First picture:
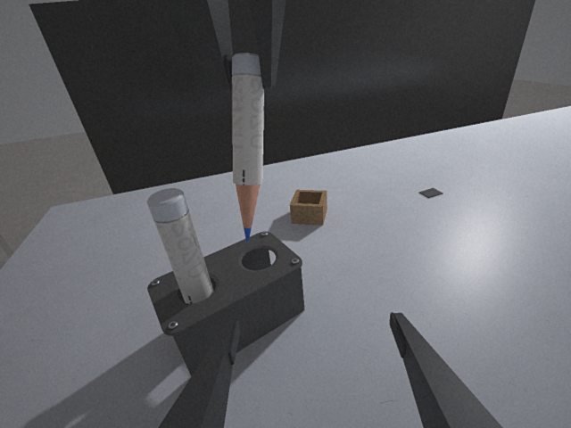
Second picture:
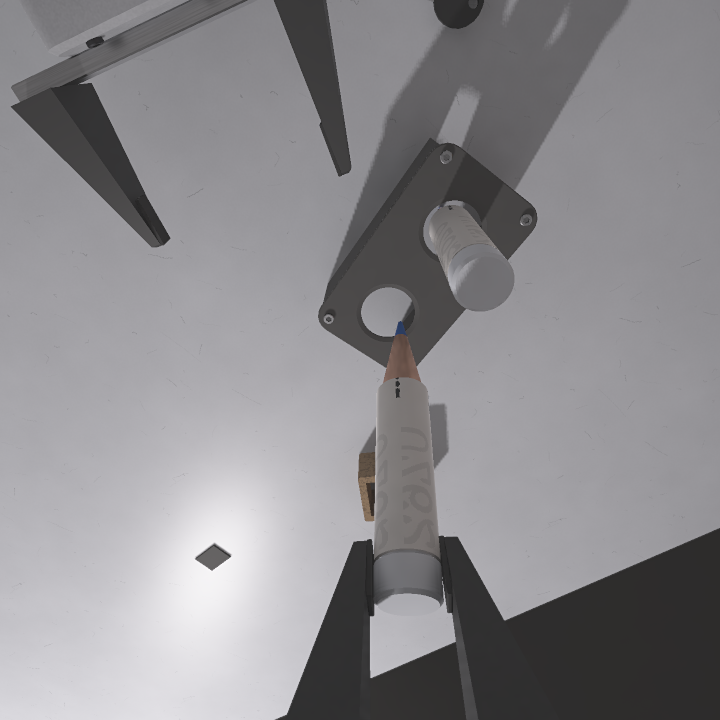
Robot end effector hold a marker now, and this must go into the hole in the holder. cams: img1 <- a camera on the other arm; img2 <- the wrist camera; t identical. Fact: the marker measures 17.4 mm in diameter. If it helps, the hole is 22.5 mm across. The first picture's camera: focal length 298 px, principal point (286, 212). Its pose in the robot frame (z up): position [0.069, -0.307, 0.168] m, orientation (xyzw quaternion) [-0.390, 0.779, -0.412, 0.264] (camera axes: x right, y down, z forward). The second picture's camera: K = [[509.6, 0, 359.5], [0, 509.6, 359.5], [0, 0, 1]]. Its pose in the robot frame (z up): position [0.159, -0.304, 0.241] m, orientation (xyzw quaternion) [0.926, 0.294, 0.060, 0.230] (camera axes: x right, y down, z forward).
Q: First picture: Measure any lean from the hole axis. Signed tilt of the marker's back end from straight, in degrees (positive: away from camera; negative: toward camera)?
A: +15°
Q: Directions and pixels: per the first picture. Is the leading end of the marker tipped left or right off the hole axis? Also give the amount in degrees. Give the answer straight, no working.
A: Left, 10°
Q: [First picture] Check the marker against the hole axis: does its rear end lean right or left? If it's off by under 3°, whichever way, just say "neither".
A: Right
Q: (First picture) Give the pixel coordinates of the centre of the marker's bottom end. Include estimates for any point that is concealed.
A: (247, 240)
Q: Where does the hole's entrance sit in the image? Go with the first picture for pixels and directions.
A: (258, 257)
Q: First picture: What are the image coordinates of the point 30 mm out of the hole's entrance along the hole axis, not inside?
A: (251, 219)
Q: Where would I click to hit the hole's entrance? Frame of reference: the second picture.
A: (388, 313)
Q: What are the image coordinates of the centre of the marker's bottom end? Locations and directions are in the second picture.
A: (400, 322)
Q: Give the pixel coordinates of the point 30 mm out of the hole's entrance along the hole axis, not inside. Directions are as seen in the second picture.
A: (390, 344)
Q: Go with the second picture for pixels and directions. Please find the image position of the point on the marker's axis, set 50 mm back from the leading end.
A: (403, 425)
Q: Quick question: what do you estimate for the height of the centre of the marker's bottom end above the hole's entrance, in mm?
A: 14.6 mm
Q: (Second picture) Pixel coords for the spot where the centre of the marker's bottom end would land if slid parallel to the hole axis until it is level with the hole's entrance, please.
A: (398, 308)
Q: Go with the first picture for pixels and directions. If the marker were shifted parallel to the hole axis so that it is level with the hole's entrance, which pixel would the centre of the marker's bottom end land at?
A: (250, 258)
